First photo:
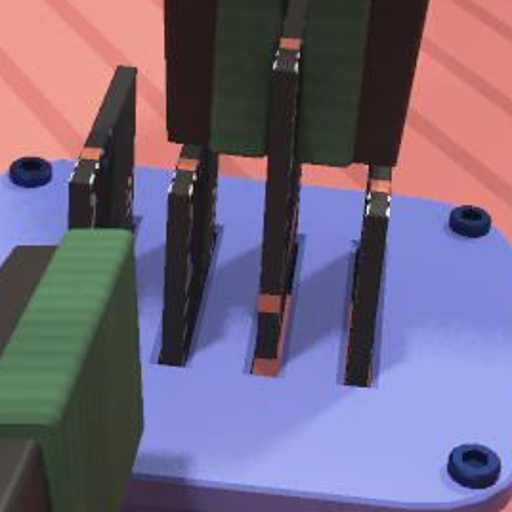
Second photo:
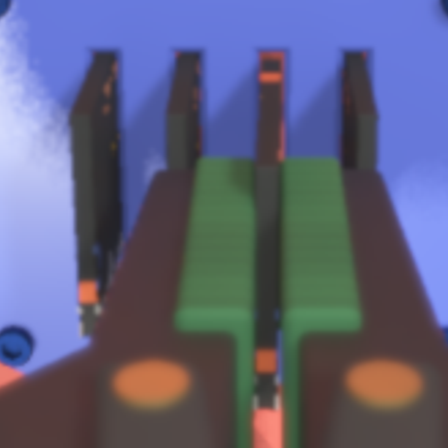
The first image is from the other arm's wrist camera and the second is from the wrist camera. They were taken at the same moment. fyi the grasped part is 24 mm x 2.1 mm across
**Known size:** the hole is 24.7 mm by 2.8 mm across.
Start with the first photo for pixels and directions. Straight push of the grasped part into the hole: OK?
Yes. It's lined up and straight, so slide it straight in.

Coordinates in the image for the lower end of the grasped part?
[277, 290]

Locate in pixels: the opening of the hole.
[276, 299]

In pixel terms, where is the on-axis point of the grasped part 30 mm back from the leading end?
[295, 31]

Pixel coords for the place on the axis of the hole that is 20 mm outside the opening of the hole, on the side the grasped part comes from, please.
[291, 133]

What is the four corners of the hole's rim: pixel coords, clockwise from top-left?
[275, 234], [299, 237], [278, 373], [250, 370]

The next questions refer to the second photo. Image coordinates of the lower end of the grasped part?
[271, 160]

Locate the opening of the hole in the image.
[271, 159]

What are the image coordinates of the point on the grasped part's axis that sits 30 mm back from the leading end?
[266, 283]

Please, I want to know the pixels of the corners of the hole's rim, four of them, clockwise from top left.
[258, 54], [284, 54], [282, 258], [258, 258]

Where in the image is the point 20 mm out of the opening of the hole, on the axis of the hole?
[271, 233]

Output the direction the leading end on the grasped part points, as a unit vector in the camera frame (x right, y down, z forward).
[0.02, -0.32, 0.95]

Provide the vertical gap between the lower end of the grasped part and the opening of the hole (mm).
1.0 mm

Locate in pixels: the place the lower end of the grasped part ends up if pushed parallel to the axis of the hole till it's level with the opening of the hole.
[271, 157]

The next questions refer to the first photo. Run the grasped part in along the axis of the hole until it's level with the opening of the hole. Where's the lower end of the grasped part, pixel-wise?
[276, 298]
